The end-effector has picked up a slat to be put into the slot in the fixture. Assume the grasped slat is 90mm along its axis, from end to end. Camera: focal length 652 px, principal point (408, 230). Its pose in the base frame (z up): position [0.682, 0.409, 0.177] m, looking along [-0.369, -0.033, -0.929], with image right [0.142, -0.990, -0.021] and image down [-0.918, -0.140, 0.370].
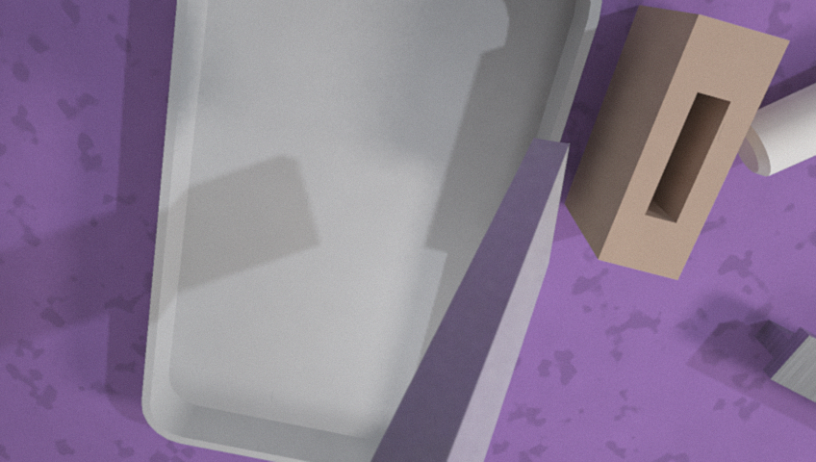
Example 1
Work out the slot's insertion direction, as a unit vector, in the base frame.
[0.00, 0.00, -1.00]
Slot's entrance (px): (686, 160)

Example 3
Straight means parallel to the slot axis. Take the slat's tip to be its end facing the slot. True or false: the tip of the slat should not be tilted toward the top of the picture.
True

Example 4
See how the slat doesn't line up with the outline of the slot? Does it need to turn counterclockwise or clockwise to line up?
clockwise

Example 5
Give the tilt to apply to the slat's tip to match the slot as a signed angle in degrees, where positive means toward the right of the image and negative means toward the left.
-19.2°

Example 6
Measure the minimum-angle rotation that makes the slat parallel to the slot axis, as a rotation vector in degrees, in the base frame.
[18, 13, 0]
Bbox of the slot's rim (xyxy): [644, 92, 731, 223]
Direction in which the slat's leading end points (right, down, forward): [0.35, -0.50, 0.79]
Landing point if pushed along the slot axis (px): (530, 180)

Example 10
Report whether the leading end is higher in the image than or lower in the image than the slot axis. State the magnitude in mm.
Lower, 4.9 mm

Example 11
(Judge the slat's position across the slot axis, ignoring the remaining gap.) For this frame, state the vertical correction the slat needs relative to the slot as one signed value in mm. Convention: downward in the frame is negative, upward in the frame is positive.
+4.9 mm
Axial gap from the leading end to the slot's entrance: 15.2 mm
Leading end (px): (541, 203)
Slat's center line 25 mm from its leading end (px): (514, 272)

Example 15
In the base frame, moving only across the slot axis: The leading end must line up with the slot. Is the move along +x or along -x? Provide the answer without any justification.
+x
